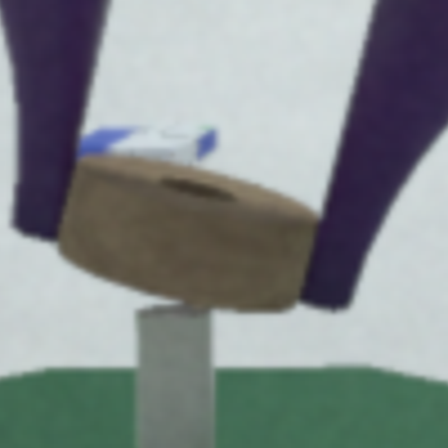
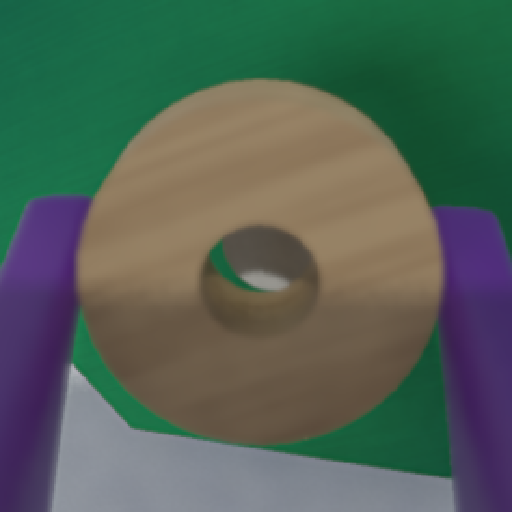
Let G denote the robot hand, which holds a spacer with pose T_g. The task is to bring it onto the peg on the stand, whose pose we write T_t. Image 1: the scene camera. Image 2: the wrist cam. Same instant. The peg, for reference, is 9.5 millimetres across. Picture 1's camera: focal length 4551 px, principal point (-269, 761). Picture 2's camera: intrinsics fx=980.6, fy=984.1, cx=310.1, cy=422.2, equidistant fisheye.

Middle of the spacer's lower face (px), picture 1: (175, 277)
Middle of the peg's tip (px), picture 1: (174, 311)
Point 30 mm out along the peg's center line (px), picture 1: (170, 66)
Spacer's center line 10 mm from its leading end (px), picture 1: (195, 199)
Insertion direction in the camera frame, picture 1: [0.04, 0.96, 0.28]
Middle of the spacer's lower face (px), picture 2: (261, 241)
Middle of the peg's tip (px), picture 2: (269, 243)
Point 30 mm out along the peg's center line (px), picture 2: (160, 370)
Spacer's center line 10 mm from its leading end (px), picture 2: (259, 277)
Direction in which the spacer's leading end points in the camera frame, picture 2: [-0.04, -0.47, 0.88]
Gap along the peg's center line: 3.9 mm
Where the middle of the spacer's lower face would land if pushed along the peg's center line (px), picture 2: (271, 230)
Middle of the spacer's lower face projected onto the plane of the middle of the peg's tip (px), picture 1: (176, 309)
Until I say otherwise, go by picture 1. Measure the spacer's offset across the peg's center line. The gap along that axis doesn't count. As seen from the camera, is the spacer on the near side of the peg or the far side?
far
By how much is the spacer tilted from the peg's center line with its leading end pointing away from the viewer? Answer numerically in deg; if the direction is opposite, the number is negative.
+1
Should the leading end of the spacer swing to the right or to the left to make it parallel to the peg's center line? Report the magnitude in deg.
15 degrees right
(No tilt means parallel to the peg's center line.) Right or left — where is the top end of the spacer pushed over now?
It is pushed over to the right.
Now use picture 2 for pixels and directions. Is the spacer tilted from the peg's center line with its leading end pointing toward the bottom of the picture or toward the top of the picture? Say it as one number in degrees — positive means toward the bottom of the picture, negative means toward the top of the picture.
0
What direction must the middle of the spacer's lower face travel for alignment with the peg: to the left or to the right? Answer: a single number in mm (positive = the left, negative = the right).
+0.2
